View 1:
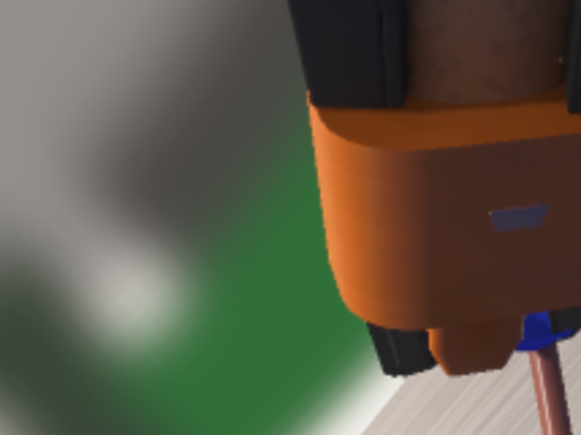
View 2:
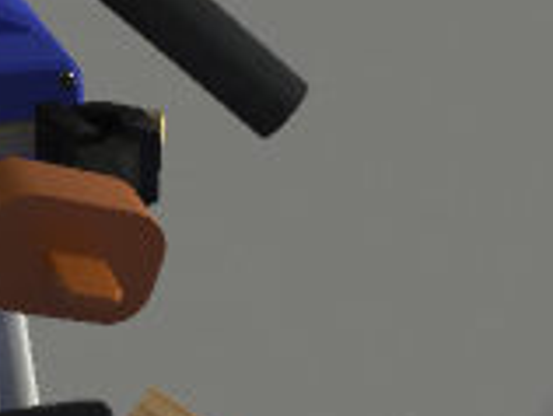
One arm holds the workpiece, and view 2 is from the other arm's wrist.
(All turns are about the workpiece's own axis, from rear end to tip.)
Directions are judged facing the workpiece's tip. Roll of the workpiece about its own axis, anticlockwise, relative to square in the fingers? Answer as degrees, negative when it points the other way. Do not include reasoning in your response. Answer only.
-18

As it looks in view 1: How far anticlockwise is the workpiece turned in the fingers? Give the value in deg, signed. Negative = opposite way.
18

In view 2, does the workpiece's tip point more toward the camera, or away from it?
Toward
